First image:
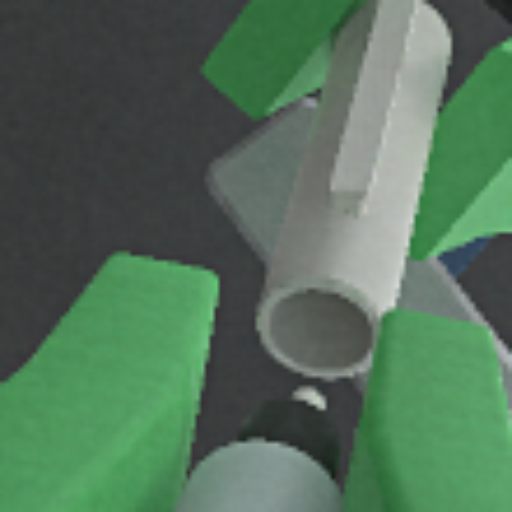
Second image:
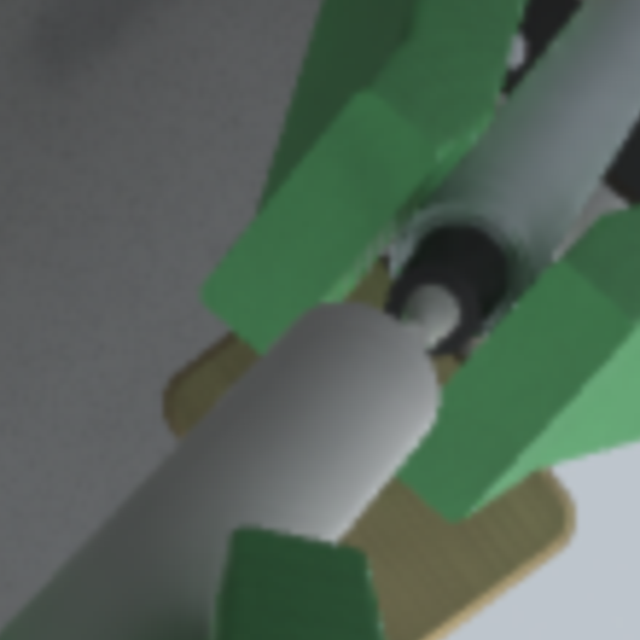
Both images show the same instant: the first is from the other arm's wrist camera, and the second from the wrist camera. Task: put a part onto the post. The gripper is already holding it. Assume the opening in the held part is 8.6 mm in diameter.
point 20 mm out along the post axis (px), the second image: (344, 436)
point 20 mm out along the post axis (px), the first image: (349, 291)
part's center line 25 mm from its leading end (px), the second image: (173, 588)
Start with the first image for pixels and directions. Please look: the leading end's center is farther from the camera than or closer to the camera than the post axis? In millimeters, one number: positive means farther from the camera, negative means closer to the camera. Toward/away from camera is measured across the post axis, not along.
4.6
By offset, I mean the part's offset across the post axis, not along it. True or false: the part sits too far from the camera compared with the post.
True
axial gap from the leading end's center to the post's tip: 20.8 mm
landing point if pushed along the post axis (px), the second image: (432, 278)
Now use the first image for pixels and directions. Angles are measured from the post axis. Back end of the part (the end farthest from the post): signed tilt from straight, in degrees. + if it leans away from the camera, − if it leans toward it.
-16°
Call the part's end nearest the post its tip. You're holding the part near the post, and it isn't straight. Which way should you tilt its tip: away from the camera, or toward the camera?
toward
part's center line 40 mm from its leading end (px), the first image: (391, 55)
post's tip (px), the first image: (307, 402)
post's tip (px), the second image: (413, 338)
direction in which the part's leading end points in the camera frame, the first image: [-0.15, 0.62, -0.77]
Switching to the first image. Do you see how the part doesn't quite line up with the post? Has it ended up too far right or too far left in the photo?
It's ended up too far left.
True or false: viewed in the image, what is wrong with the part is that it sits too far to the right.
False
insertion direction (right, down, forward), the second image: [0.28, -0.36, 0.89]
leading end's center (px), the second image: (361, 375)
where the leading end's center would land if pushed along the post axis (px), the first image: (273, 449)
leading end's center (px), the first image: (320, 330)
